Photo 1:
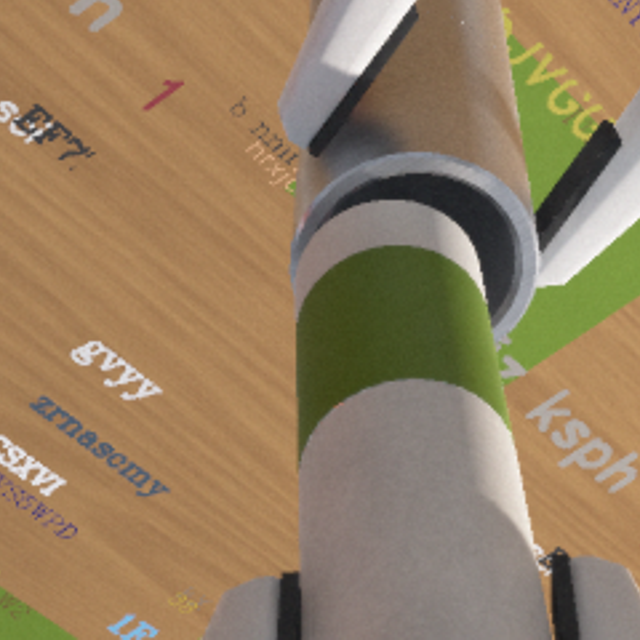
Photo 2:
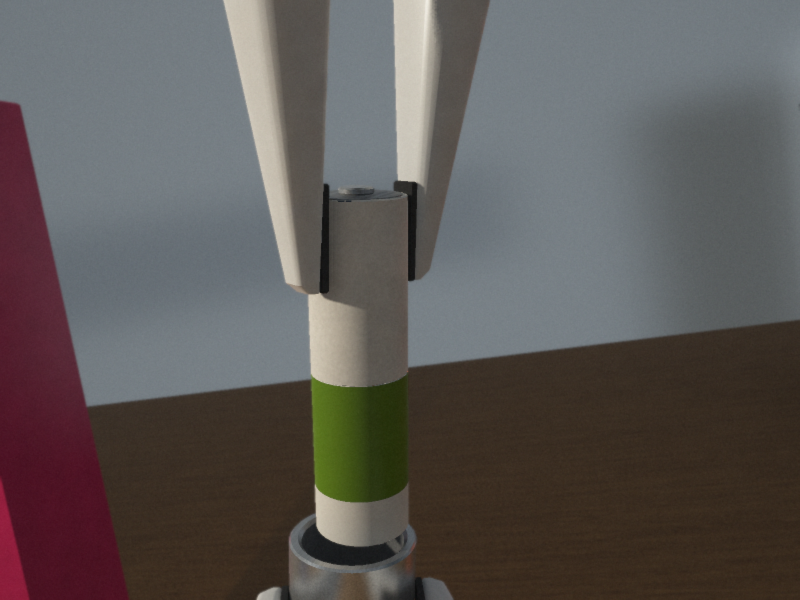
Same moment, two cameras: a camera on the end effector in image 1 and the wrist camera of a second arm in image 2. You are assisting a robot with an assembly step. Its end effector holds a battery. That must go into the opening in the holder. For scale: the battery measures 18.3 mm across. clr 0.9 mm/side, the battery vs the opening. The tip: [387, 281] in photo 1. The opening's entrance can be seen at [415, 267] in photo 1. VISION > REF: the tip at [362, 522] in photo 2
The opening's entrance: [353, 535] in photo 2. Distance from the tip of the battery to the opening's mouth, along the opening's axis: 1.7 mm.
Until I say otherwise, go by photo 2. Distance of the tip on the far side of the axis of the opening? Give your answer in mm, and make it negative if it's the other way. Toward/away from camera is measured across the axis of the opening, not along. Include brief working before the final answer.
Photo 2: tip at [362, 522], opening at [353, 535]
Photo 1: tip at [387, 281], opening at [415, 267]
Let g be the gap along the axis, d the offset away from photo 2's camera, and s the offset to the right in photo 2
s ≈ 1.9 mm
In photo 2 it looks 2.5 mm out along the axis: 0.87 g + 0.49 d = 2.5
In photo 1 it looks -2.8 mm across the axis (right is positive): -0.63 d - 0.77 s = -2.8
Solving: g = 1.7 mm, d = 2.1 mm
So: 2.1
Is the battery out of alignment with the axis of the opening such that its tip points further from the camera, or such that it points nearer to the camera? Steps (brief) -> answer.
Tip at [362, 522]
50 mm back along its center line: [357, 276]
If it were straight, that would be at [365, 274]
The difference has a component of 1.8 px nearer to the camera
At about 0.93 px/mm, that's 1.8 / 0.93 = 1.9 mm
Its tail end leans asin(1.9 / 50) = 2° that way, so its tip points further from the camera
So: further
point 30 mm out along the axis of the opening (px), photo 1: [422, 447]
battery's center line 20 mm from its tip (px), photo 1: [399, 394]
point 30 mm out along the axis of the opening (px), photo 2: [354, 389]
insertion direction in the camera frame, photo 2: [-0.02, 0.98, 0.20]
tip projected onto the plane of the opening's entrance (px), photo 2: [362, 530]
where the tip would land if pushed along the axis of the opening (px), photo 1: [387, 272]
